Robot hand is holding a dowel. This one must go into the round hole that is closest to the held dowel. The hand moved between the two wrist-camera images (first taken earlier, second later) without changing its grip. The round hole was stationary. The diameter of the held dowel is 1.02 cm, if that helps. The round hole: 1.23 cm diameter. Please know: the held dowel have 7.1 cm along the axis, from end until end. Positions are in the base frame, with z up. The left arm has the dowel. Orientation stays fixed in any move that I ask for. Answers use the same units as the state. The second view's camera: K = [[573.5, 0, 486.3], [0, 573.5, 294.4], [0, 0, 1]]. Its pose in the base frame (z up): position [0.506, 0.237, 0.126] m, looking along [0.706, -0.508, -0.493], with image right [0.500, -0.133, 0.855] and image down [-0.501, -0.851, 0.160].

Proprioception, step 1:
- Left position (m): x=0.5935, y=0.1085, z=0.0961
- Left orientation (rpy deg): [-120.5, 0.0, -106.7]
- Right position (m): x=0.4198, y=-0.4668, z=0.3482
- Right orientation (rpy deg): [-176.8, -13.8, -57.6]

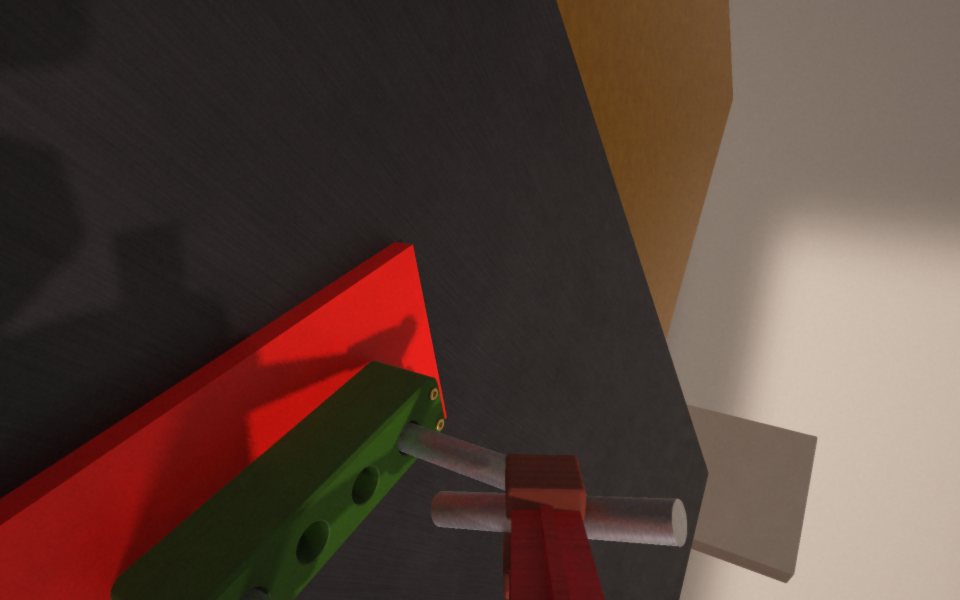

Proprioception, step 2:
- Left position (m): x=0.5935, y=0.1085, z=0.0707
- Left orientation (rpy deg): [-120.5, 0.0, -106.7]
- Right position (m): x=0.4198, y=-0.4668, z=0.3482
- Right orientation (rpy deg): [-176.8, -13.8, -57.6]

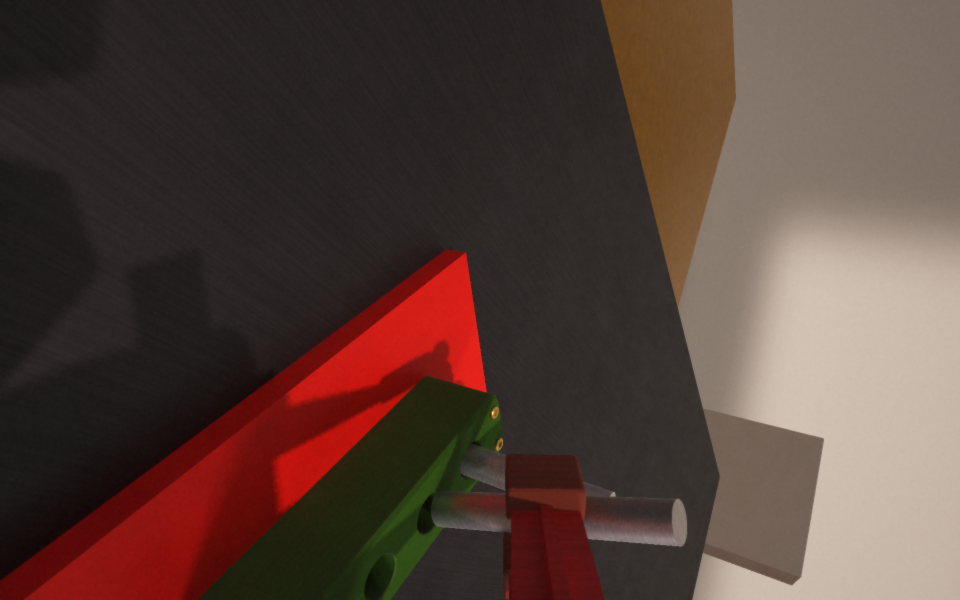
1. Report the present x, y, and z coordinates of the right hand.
x=0.4198, y=-0.4668, z=0.3482
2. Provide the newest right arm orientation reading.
[-176.8, -13.8, -57.6]
